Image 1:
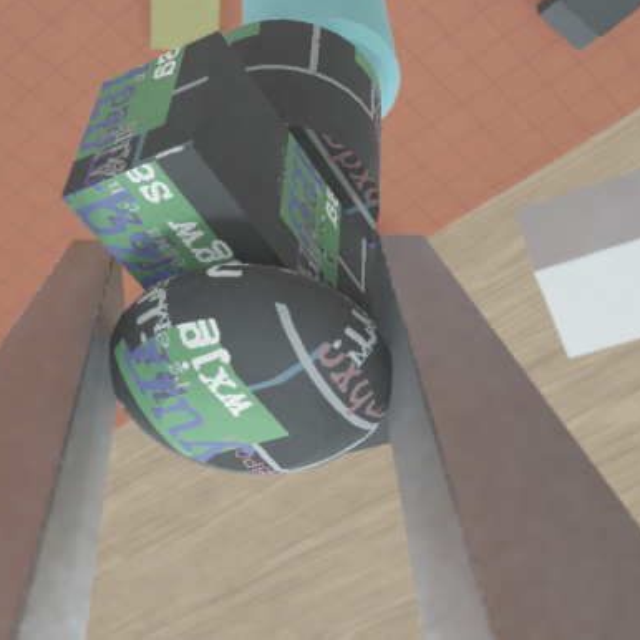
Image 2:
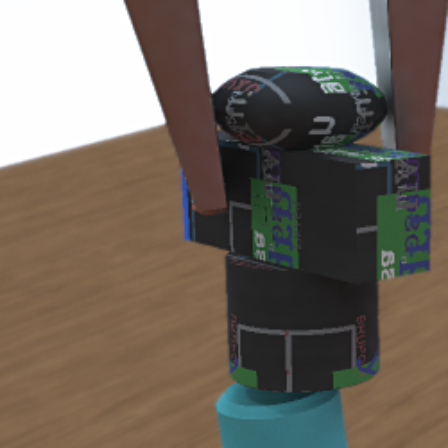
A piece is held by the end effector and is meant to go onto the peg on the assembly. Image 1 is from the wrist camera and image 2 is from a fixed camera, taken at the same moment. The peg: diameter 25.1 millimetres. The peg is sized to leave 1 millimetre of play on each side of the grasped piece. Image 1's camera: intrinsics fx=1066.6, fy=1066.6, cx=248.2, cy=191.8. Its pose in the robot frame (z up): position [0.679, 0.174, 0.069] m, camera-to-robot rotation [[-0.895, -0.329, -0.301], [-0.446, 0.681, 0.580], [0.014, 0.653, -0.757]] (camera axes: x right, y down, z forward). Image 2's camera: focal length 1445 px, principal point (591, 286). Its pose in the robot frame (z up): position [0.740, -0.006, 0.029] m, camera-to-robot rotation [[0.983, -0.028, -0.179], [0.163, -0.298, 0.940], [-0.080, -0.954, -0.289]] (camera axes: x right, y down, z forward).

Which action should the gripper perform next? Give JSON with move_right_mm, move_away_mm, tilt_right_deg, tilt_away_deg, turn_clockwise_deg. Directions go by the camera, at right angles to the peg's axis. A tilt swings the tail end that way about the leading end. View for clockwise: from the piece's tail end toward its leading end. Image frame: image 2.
{"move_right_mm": -6.1, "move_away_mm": -0.1, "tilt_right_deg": -7, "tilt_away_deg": -2, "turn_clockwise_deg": 0}
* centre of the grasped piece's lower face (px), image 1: (284, 99)
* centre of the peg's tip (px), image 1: (322, 91)
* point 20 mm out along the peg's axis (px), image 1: (331, 171)
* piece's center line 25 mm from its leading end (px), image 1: (271, 208)
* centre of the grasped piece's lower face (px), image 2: (305, 371)
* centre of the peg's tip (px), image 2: (276, 386)
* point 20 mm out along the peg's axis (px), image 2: (262, 294)
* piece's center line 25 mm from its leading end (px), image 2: (302, 252)
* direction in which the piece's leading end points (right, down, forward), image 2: [-0.02, 0.97, 0.22]
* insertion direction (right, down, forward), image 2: [0.08, 0.95, 0.29]
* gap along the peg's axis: 2 mm
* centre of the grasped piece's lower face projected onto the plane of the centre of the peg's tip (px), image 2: (306, 381)
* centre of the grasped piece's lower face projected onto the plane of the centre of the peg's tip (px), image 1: (284, 90)
